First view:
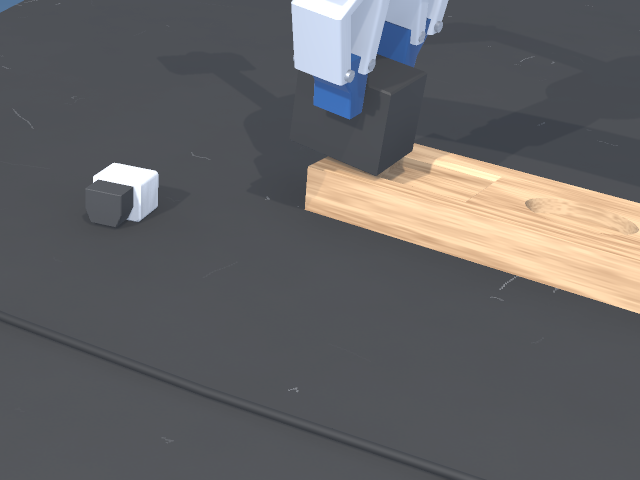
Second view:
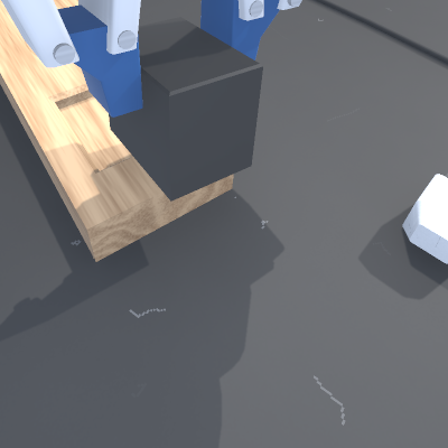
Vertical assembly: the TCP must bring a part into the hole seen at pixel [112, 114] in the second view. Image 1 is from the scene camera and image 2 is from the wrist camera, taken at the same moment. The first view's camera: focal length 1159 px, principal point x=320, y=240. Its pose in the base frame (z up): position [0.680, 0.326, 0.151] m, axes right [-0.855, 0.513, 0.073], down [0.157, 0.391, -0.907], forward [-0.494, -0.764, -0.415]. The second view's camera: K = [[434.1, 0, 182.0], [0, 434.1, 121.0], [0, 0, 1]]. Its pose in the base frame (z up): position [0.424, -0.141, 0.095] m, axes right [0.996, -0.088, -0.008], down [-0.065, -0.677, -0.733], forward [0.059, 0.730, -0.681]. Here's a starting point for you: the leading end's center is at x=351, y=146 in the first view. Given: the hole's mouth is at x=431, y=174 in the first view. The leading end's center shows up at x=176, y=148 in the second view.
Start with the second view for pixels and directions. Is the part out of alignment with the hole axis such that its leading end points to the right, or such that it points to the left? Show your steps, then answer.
Leading end at x=176, y=148
30 mm back along its center line: x=176, y=67
If it were straight, that would be at x=175, y=75
The difference has a component of 3.0 px to the right
At about 3.46 px/mm, that's 3.0 / 3.46 = 0.9 mm
Its back end leans asin(0.9 / 30) = 2° that way, so its leading end points to the left
Final answer: Left
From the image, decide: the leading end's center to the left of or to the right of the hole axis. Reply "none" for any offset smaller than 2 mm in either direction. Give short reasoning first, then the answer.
Leading end at x=176, y=148, hole at x=112, y=114
Gap along the axis ≈ 5.8 mm
Pushed straight in, it lands at x=177, y=159
Its miss has a component of 60.0 px to the right
Scale that way ≈ 2.79 px/mm
Offset = 60.0 / 2.79 = 21.5 mm
Final answer: Right
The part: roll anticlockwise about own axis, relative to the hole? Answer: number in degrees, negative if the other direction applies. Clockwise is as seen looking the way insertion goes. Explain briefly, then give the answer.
Across its leading end, its midline runs from x=139, y=162 to x=211, y=135
Matched to the hole, that would run from x=139, y=162 to x=211, y=134
So it's rolled about 0°
Final answer: 0
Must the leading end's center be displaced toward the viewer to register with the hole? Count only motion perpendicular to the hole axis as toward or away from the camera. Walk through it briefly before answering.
The second view: leading end at x=176, y=148, hole at x=112, y=114
The first view: leading end at x=351, y=146, hole at x=431, y=174
Let g be the gap along the axis, d the offset away from the second view's camera, and s the offset to the right in the second view
s ≈ 21.5 mm
In the second view it looks -14.2 mm out along the axis: 0.75 g + 0.66 d - 0.06 s = -14.2
In the first view it looks 7.4 mm out along the axis: 0.94 g - 0.27 d - 0.23 s = 7.4
Solving: g = 5.7 mm, d = -26.0 mm
Final answer: No
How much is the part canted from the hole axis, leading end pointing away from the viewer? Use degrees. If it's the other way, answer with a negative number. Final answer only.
-8
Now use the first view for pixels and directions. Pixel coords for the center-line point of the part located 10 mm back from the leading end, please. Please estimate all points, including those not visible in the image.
x=354, y=124
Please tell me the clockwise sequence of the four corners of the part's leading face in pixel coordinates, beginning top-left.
x=291, y=140, x=328, y=119, x=409, y=152, x=375, y=176
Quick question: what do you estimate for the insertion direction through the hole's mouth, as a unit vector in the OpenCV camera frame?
[-0.07, 0.91, 0.41]
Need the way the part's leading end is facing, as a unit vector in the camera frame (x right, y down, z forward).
[-0.13, 0.84, 0.53]
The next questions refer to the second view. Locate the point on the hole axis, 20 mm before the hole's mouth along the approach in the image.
x=105, y=71
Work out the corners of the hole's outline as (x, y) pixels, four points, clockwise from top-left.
x=53, y=98, x=122, y=73, x=176, y=132, x=98, y=167
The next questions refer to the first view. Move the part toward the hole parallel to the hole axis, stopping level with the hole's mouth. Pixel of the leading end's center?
x=349, y=159
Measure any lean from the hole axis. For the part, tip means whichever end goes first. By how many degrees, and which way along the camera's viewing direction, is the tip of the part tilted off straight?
8° away from the camera
